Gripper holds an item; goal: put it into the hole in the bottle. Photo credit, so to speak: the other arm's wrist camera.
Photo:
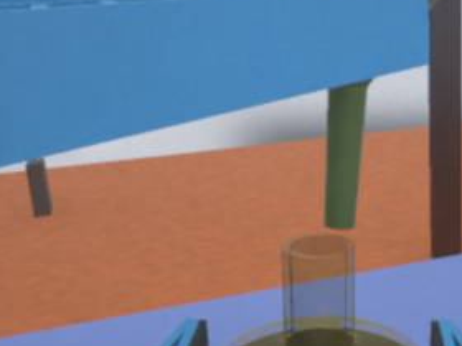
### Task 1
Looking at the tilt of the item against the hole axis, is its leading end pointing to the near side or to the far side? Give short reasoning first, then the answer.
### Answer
If it were straight, the item would be seen about 71° from end-on
It's seen about 77° from end-on
Its tail end leans 77 - 71 = 6° to the far side, so its leading end points to the near side
Final answer: near side
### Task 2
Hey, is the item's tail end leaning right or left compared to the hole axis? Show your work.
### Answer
Leading end at (339, 226)
30 mm back along its center line: (346, 101)
If it were straight, that would be at (338, 101)
The difference has a component of 8.8 px right
At about 4.33 px/mm, that's 8.8 / 4.33 = 2.0 mm
Its tail end leans asin(2.0 / 30) = 4° that way, so its leading end points left
Final answer: right
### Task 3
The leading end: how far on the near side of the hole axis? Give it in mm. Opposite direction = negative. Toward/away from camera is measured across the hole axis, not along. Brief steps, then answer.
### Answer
Leading end at (339, 226), hole at (317, 245)
Gap along the axis ≈ 0.9 mm
Pushed straight in, it lands at (339, 229)
Its miss has a component of 15.0 px to the far side
Scale that way ≈ 1.44 px/mm
Offset = 15.0 / 1.44 = 10.4 mm
Final answer: -10.4
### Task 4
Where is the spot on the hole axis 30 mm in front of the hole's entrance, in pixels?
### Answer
(315, 112)
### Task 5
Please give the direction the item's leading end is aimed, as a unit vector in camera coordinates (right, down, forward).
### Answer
[-0.06, 0.98, 0.16]
